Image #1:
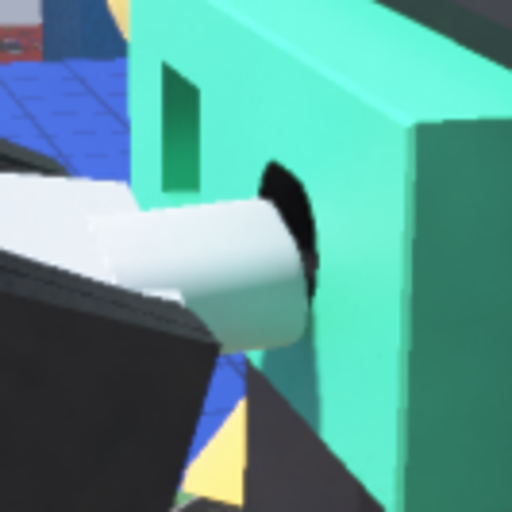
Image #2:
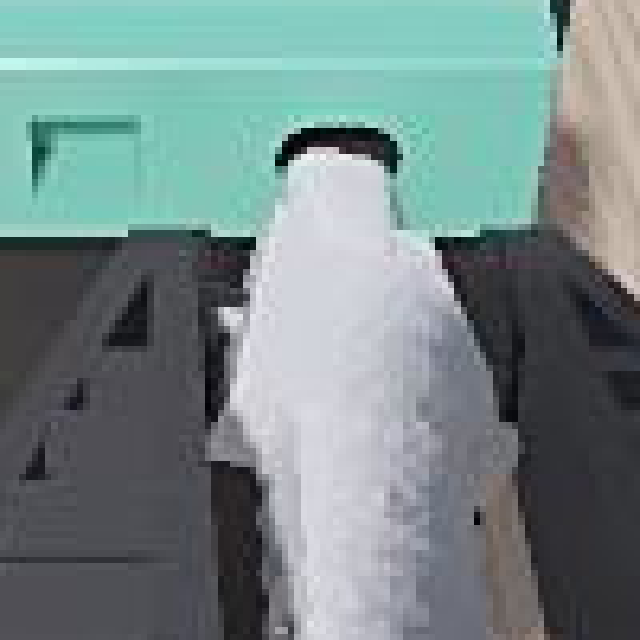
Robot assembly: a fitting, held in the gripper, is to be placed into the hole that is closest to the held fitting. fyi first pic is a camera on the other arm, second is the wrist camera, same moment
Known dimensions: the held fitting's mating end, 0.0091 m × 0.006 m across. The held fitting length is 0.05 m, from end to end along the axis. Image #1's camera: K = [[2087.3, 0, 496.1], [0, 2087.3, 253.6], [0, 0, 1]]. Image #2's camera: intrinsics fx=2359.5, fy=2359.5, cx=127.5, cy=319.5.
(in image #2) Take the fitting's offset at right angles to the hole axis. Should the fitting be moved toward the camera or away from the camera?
toward the camera
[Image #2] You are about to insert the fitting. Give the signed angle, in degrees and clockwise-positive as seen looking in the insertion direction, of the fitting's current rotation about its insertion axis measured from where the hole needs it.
+18°
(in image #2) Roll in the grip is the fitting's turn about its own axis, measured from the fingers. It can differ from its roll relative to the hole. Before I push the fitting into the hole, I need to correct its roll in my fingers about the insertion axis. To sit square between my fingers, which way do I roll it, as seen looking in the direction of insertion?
Counterclockwise
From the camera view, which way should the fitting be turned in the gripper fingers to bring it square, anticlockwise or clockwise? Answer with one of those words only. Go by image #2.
anticlockwise
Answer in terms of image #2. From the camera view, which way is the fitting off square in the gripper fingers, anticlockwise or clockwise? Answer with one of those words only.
clockwise
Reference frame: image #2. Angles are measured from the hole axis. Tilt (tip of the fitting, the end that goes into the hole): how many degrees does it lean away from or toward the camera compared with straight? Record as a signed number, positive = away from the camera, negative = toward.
-3°
